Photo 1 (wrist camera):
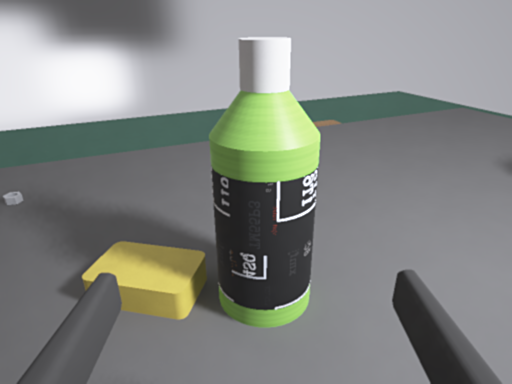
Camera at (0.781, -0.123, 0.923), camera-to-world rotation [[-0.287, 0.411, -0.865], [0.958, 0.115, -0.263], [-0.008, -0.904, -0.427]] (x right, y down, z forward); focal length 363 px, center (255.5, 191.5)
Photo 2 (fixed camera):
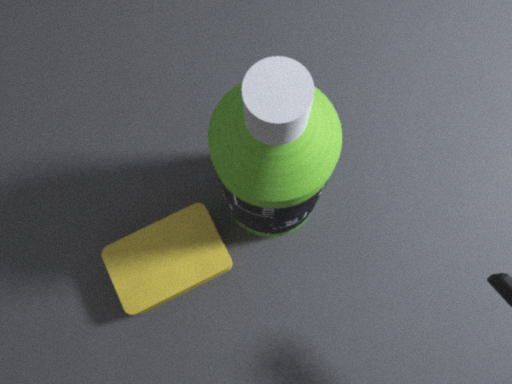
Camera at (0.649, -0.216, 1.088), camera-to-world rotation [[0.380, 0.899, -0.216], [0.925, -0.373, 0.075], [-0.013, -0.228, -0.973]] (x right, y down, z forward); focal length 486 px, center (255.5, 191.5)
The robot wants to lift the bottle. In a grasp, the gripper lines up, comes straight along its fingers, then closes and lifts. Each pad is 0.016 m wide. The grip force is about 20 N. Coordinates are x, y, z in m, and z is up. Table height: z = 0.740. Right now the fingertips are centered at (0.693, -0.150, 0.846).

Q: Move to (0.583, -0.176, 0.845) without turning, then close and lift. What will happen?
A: It's held firmly, and lifts cleanly.

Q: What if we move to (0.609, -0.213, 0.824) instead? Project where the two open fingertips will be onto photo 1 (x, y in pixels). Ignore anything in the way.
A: (120, 208) and (269, 206)

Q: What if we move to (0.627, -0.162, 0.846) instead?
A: (180, 197) and (361, 196)

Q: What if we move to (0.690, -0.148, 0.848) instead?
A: (128, 278) and (401, 275)

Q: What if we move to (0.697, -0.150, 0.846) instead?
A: (110, 298) and (395, 296)
